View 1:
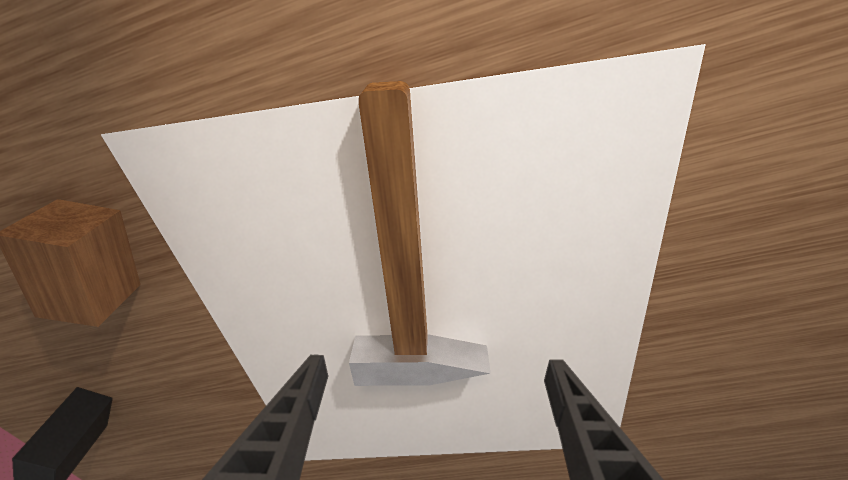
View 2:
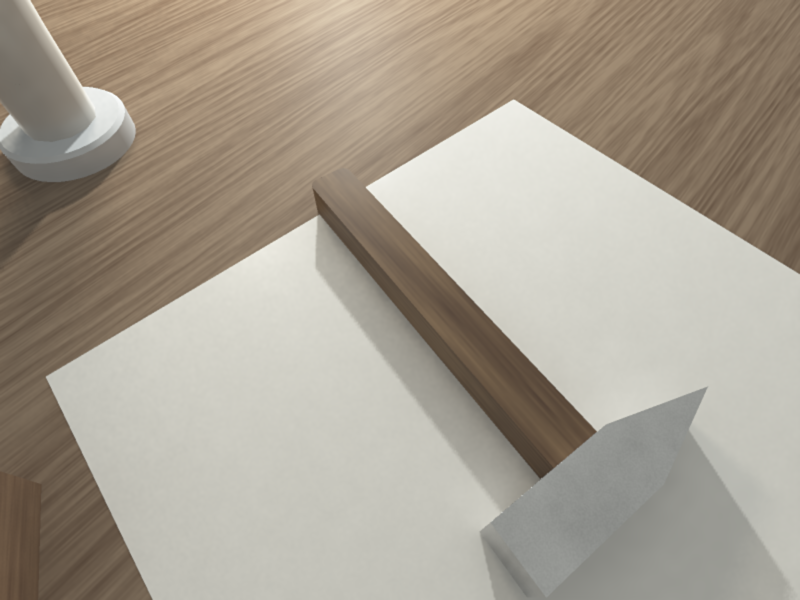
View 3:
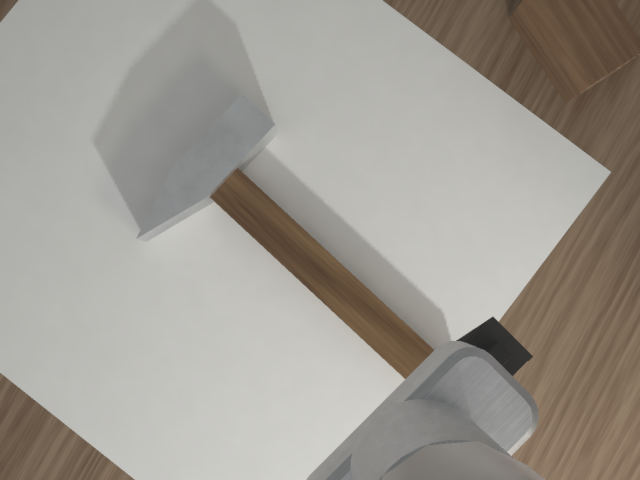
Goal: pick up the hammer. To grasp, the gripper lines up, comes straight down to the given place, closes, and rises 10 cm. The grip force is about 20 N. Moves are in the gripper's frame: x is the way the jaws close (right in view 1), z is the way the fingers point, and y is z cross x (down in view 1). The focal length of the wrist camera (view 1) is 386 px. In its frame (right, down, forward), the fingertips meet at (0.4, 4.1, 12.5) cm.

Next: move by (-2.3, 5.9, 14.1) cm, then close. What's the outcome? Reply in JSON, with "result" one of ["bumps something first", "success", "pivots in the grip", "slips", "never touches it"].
{"result": "never touches it"}
